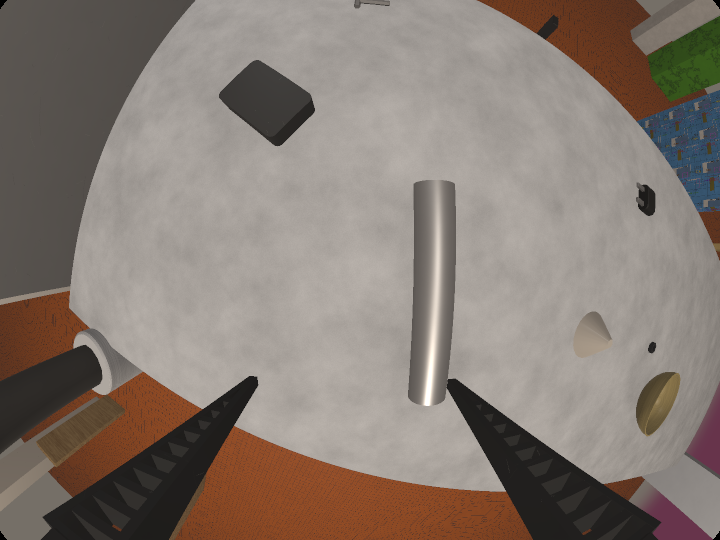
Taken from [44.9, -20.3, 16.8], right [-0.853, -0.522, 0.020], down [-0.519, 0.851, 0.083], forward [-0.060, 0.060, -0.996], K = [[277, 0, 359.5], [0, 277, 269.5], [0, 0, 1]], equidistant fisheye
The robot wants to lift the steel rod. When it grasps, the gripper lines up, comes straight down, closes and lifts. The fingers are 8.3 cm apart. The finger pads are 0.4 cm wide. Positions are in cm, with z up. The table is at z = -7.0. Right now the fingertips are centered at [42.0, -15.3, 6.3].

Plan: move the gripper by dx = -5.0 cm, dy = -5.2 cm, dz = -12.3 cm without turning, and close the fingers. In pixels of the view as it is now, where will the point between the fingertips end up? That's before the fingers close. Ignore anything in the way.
[434, 294]

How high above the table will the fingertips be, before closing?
1.0 cm

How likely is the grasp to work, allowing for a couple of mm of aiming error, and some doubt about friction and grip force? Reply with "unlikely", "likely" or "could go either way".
likely
